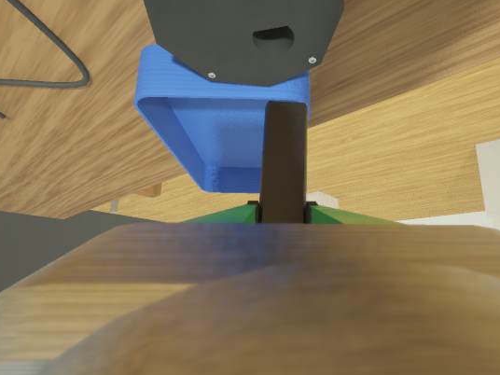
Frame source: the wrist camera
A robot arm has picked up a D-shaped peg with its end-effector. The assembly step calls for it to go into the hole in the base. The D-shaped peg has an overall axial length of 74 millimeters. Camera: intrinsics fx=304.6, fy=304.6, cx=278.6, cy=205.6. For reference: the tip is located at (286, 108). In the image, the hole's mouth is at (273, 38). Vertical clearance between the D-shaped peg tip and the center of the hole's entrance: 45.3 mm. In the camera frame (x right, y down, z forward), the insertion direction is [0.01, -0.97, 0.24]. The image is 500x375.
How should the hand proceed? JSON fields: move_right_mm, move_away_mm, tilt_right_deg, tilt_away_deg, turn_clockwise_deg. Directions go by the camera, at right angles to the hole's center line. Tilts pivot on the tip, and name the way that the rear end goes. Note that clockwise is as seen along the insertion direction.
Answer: {"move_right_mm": -7.8, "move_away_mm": 1.0, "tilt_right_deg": 2, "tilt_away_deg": 4, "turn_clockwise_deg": -15}
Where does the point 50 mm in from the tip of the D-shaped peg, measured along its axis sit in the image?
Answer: (283, 195)
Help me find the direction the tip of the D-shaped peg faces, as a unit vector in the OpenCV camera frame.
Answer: [0.04, -0.95, 0.31]
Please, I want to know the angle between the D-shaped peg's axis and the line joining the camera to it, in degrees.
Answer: 54 degrees
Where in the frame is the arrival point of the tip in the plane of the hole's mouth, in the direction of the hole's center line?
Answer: (287, 37)
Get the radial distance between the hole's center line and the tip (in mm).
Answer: 7.9 mm
